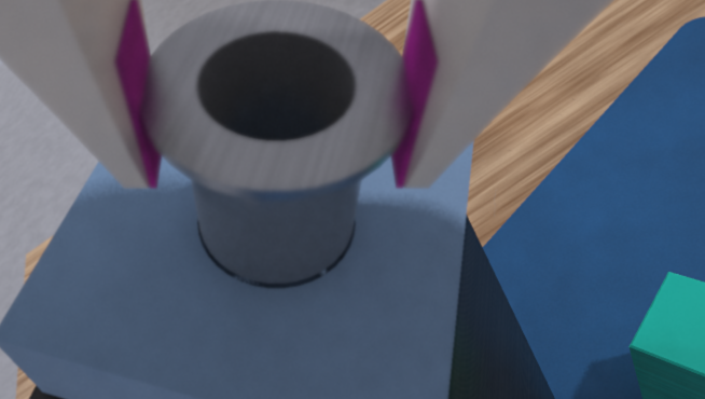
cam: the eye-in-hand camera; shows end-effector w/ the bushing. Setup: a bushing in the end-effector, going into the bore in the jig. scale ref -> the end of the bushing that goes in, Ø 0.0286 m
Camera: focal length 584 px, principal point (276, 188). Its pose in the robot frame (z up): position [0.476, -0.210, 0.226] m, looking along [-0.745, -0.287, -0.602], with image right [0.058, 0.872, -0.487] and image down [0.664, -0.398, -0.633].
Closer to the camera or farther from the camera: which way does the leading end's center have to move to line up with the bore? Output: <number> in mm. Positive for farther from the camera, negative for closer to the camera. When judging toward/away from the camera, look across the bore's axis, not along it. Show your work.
Leading end at (276, 214), bore at (276, 217)
Gap along the axis ≈ 1.7 mm
Pushed straight in, it lands at (276, 220)
Its miss has a component of 2.2 px closer to the camera
Scale that way ≈ 4.37 px/mm
Offset = 2.2 / 4.37 = 0.5 mm
Answer: 0.5
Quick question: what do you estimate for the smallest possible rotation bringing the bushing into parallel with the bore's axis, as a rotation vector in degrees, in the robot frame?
[0, 0, 0]
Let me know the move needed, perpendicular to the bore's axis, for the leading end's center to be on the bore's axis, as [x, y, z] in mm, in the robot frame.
[-0.5, 0.1, 0.1]
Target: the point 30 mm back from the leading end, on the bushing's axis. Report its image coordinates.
(276, 97)
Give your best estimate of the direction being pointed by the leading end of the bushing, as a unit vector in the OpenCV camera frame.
[0.00, 0.61, 0.80]
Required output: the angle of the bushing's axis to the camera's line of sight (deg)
35°
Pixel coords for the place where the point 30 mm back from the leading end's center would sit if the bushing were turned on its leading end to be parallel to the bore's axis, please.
(276, 97)
